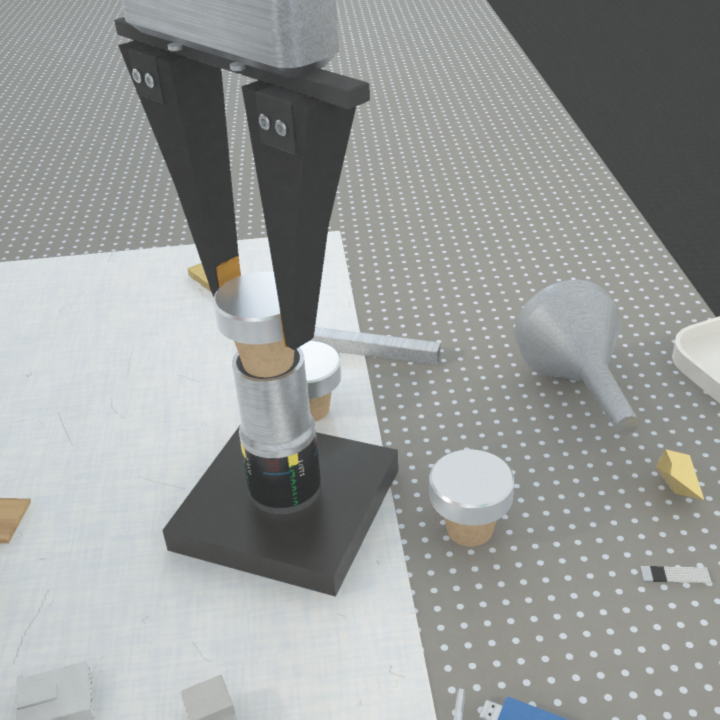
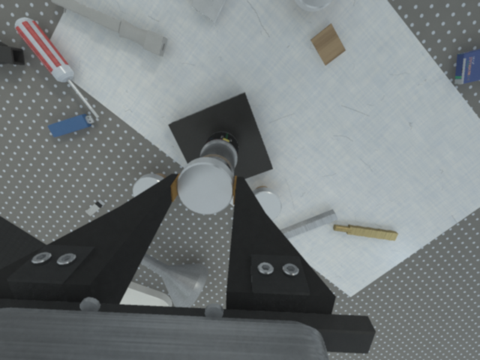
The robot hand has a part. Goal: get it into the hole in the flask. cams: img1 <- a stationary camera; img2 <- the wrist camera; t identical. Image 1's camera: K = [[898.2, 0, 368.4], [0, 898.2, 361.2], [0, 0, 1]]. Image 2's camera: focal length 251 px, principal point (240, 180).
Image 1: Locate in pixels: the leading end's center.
(268, 362)
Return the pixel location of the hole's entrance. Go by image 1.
(268, 359)
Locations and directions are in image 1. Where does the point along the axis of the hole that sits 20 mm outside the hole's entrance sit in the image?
(262, 320)
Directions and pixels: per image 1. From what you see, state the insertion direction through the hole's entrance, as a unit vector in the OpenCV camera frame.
[0.04, 0.81, 0.59]
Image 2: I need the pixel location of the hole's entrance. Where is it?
(213, 173)
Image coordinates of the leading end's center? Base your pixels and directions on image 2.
(211, 171)
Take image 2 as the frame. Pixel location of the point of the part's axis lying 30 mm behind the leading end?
(205, 187)
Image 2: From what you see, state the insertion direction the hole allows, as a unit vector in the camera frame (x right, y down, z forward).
[0.02, -0.38, 0.92]
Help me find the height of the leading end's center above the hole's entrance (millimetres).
0.2 mm
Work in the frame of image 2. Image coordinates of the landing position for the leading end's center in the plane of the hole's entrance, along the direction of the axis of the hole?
(211, 171)
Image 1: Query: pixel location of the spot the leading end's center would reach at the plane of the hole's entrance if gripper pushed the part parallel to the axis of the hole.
(268, 362)
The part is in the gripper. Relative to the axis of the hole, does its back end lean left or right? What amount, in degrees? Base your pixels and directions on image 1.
right, 0.1 deg
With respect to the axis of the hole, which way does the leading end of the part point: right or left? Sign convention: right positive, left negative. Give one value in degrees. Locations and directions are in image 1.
-0.1
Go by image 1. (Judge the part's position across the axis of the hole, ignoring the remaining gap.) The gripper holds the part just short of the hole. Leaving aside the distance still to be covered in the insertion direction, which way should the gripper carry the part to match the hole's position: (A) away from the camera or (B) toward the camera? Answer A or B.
A
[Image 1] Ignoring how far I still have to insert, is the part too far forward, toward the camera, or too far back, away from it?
It's too far forward.
